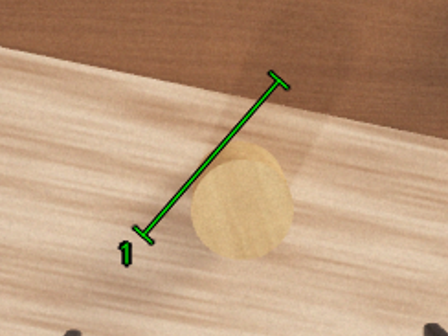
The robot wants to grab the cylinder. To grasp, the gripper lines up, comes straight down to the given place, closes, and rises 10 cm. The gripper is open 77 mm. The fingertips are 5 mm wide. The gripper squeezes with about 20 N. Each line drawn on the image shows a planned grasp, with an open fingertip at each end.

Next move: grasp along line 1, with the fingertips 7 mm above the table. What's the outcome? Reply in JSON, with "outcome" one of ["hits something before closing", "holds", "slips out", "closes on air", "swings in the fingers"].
{"outcome": "slips out"}
